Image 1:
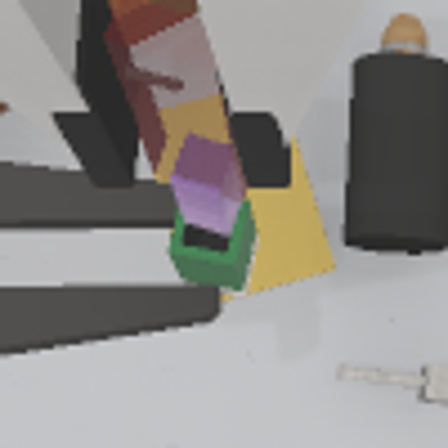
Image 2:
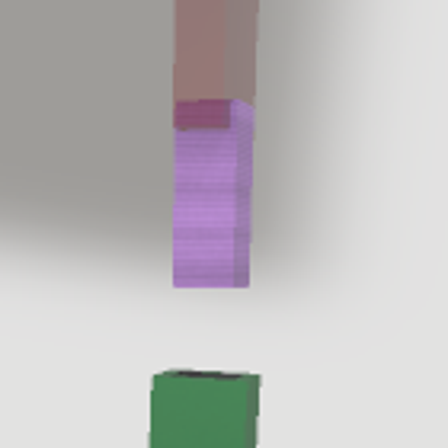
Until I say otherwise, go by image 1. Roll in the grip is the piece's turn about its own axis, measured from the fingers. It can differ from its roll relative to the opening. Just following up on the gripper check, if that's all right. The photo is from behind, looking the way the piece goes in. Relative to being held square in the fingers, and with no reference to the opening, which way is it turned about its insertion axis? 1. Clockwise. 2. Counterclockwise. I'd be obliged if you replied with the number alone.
1

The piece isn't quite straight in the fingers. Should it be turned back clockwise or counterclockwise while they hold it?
It should be turned back counterclockwise, 17 degrees.

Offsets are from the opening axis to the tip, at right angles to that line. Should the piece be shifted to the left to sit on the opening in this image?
Yes

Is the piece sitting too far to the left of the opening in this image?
No
